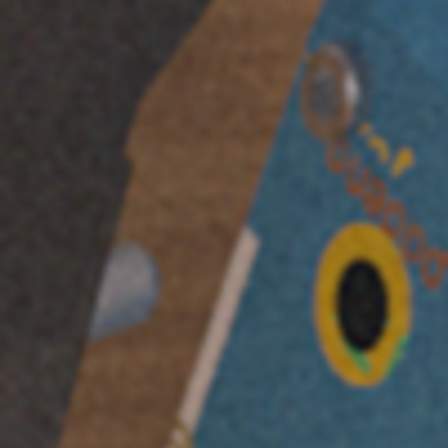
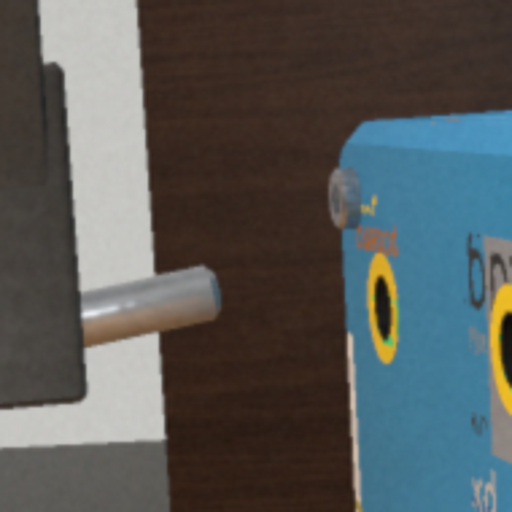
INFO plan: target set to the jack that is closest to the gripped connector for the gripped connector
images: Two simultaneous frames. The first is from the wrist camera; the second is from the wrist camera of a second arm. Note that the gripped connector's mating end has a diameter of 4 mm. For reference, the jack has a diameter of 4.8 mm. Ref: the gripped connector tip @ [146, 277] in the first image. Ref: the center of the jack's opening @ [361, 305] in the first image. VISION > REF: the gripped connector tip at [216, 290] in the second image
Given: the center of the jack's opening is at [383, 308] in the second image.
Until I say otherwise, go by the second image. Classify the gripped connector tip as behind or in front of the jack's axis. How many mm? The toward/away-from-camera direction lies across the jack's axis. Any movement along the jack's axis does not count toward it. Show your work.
The second image: tip at [216, 290], jack at [383, 308]
The first image: tip at [146, 277], jack at [361, 305]
Let g be the gap along the axis, d the offset away from the second image's camera, and s the offset downward in the second image
s ≈ -2.3 mm
In the second image it looks 11.9 mm out along the axis: 0.97 g + 0.26 d = 11.9
In the first image it looks -4.3 mm across the axis (down is positive): -0.64 d + 0.77 s = -4.3
Solving: g = 11.2 mm, d = 4.0 mm
=> behind, 4.0 mm

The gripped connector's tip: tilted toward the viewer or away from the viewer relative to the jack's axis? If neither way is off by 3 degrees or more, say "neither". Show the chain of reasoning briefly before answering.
If it were straight, the gripped connector would be seen about 79° from end-on
It's seen about 80° from end-on
Its back end leans 80 - 79 = 1° away from the viewer, so its tip points toward the viewer
=> neither
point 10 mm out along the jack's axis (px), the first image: [196, 353]
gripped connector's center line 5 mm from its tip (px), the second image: [149, 305]
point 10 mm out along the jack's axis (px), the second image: [247, 319]
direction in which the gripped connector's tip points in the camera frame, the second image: [0.97, -0.22, 0.12]
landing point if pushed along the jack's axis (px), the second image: [366, 278]
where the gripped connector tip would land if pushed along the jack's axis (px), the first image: [333, 224]

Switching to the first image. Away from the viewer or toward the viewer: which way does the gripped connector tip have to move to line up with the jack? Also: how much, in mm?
toward, 1.7 mm

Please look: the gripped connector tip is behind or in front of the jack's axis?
behind

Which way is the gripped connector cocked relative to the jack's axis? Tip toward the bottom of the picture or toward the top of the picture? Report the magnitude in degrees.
up, 5 degrees

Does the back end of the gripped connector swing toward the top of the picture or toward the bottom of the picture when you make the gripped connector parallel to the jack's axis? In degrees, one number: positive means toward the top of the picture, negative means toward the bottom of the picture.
5

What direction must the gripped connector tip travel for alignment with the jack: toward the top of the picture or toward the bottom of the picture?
down

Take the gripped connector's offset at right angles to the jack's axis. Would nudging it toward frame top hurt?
Yes
